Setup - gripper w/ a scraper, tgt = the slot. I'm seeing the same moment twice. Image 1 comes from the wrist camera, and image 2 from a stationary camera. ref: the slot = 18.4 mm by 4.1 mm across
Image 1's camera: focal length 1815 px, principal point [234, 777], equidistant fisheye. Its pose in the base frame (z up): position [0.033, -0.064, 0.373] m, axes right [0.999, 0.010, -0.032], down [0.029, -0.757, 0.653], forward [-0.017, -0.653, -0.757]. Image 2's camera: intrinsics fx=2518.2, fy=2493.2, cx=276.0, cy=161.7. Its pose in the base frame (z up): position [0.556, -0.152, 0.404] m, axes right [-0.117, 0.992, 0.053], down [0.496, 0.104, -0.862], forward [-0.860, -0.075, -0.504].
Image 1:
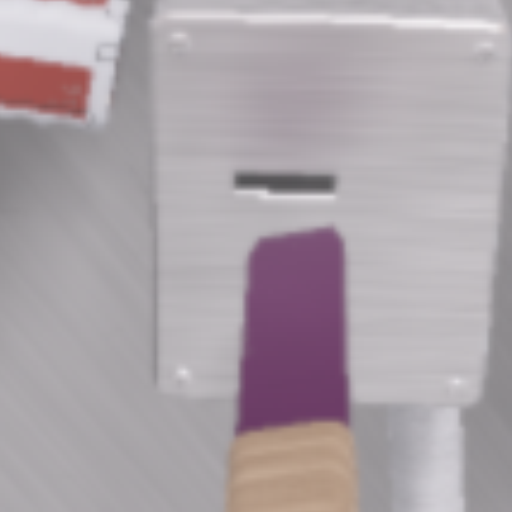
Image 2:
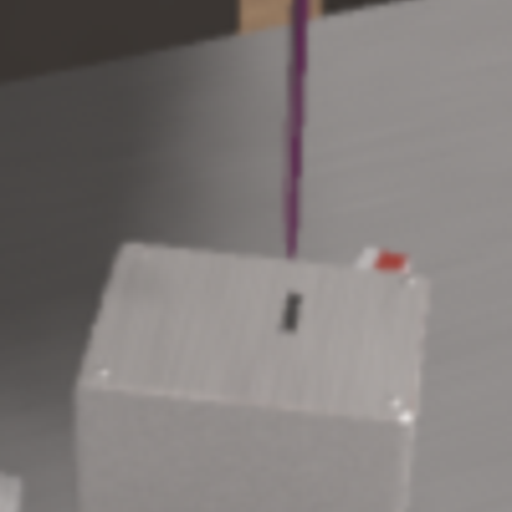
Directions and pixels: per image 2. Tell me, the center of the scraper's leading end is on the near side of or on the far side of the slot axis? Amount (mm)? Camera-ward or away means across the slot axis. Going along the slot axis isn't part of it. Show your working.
Image 2: leading end at [288, 247], slot at [290, 311]
Image 1: leading end at [297, 234], slot at [284, 184]
Let g be the gap along the axis, d the offset away from image 2's camera, and s the offset to the right in image 2
s ≈ -1.6 mm
In image 2 it looks 15.7 mm out along the axis: 0.83 g + 0.55 d = 15.7
In image 1 it looks 2.4 mm across the axis (right is positive): -1.0 d - 0.07 s = 2.4
Solving: g = 20.4 mm, d = -2.3 mm
Answer: 2.3 mm to the near side

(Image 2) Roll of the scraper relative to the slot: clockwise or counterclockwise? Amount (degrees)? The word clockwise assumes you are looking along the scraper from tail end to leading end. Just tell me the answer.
12° counterclockwise

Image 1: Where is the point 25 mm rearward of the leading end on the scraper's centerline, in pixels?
[295, 295]

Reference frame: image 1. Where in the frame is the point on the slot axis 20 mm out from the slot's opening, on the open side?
[283, 225]

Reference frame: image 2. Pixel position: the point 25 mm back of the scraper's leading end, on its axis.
[292, 160]

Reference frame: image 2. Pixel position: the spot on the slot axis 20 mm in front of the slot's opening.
[295, 244]

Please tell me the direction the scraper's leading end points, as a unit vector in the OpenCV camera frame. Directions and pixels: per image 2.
[-0.04, 0.87, 0.50]

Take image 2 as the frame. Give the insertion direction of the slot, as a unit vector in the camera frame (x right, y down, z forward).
[-0.05, 0.86, 0.50]

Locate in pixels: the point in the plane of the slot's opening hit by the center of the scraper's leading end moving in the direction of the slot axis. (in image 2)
[283, 316]

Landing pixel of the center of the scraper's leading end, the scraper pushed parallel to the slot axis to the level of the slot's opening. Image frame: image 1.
[297, 191]
